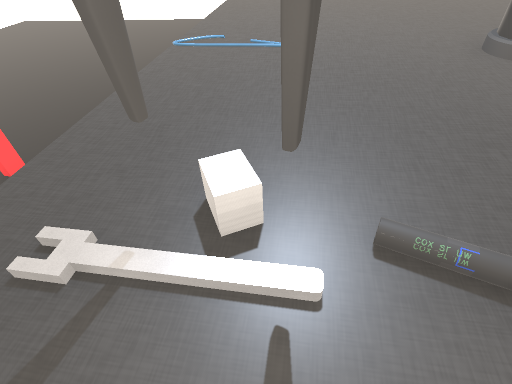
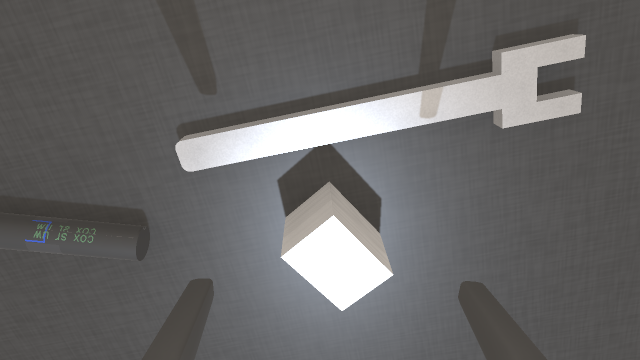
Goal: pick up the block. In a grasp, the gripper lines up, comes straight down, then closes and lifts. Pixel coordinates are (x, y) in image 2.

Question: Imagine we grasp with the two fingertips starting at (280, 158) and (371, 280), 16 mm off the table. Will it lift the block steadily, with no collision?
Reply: Yes.
